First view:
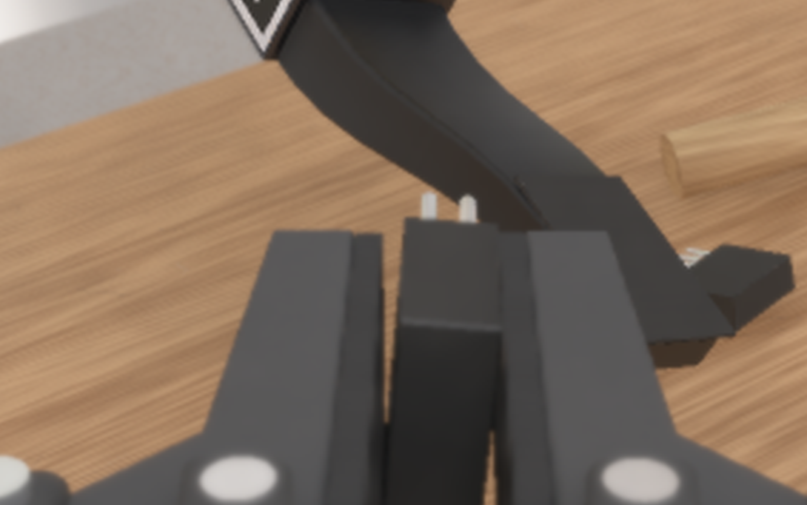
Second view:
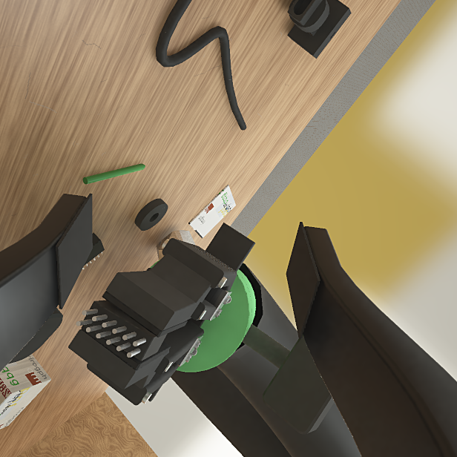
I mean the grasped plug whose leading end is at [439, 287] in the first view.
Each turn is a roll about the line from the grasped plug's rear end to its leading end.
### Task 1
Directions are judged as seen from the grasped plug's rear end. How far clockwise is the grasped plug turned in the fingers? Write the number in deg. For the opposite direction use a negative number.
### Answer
5
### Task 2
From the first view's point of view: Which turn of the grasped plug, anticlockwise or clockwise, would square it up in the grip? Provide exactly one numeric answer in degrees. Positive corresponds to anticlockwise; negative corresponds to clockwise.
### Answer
5
